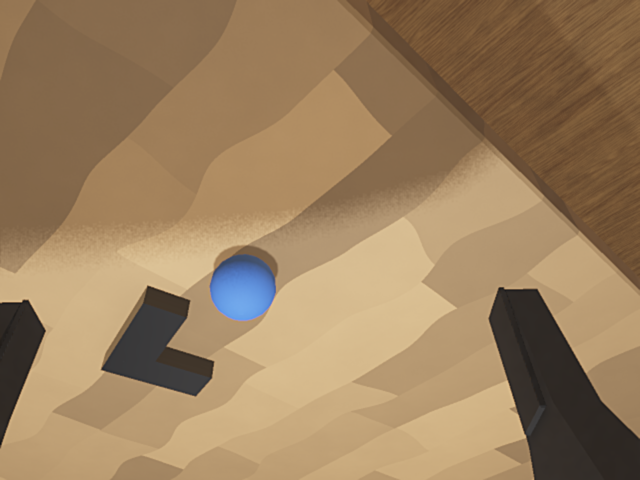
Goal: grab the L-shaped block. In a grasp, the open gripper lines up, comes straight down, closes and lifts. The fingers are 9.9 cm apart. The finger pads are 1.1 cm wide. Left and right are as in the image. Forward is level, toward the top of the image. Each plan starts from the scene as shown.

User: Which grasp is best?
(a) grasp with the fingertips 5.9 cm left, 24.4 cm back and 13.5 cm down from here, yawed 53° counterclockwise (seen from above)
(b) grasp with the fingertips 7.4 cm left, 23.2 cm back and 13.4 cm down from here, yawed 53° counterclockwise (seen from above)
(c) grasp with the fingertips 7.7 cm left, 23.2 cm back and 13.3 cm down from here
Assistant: (b)
